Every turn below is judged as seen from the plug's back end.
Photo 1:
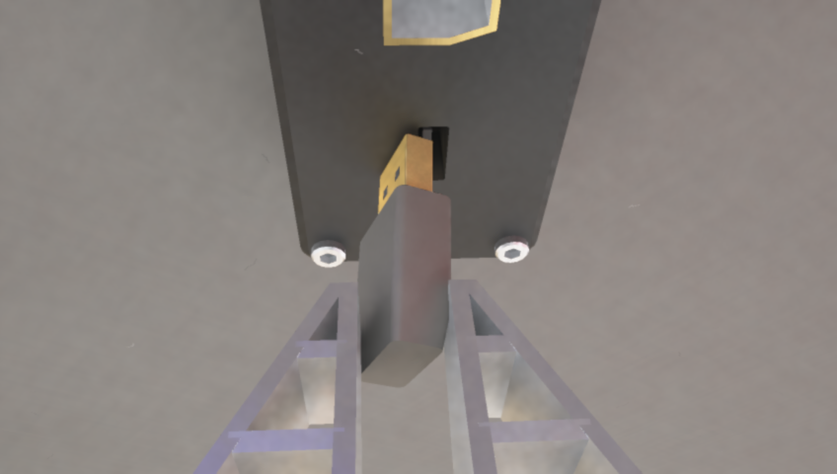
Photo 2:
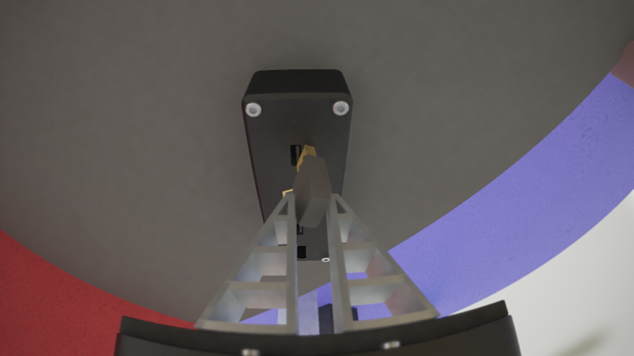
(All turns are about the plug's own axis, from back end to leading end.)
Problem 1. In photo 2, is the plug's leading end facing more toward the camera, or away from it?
Away
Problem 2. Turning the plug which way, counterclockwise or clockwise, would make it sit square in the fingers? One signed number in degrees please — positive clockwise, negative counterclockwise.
-21
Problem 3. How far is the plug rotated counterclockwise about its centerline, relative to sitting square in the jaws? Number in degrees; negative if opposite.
-21
